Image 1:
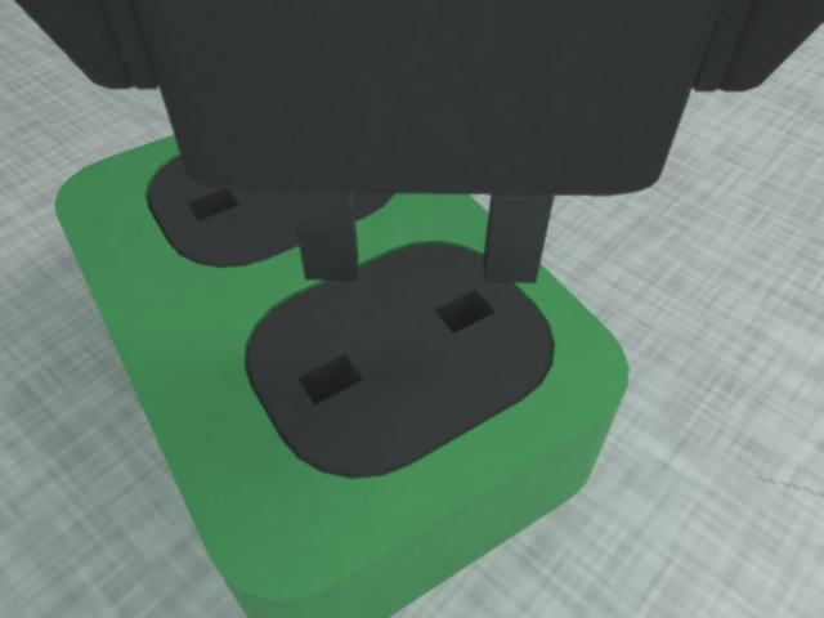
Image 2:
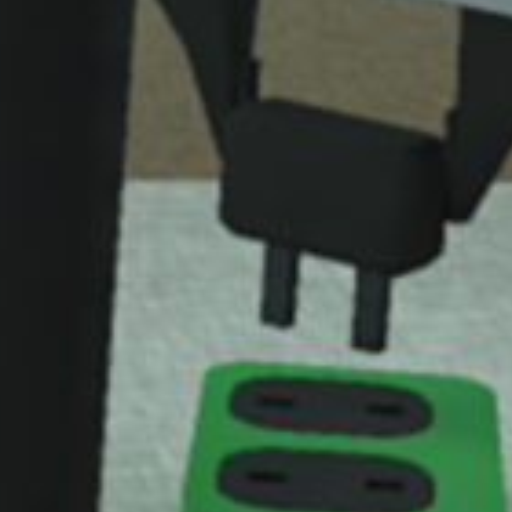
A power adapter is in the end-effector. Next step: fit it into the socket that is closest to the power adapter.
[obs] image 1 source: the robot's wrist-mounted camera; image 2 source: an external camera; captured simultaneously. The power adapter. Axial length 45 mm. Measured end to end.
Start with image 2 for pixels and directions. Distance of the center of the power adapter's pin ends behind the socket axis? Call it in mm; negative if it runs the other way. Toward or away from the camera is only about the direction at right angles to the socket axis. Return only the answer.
0.9

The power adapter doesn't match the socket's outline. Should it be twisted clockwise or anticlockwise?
anticlockwise

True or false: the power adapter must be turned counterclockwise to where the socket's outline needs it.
True
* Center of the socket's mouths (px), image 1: [400, 343]
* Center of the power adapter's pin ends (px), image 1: [420, 272]
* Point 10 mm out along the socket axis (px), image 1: [398, 297]
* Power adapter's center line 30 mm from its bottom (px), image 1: [424, 52]
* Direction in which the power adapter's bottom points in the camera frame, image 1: [0.00, 0.63, 0.78]
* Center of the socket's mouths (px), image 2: [330, 406]
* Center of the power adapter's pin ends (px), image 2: [322, 338]
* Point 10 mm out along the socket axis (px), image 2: [334, 359]
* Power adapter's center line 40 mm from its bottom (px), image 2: [337, 144]
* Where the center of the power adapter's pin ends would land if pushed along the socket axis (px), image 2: [317, 403]
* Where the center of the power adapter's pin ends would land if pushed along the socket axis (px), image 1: [420, 339]

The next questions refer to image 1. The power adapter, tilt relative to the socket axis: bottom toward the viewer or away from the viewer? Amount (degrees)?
0°

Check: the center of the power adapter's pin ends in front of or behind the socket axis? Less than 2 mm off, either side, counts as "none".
none

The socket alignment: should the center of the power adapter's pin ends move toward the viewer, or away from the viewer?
Toward
